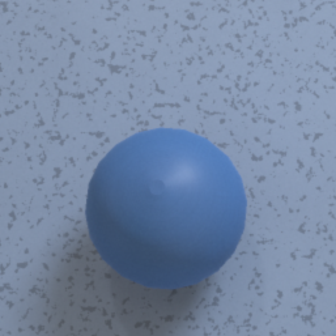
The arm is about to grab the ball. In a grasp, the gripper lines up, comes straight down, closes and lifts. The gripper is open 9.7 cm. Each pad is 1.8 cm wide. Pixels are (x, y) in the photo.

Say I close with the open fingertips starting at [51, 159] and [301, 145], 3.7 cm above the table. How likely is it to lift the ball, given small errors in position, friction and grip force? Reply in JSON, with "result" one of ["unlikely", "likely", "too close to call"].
{"result": "too close to call"}
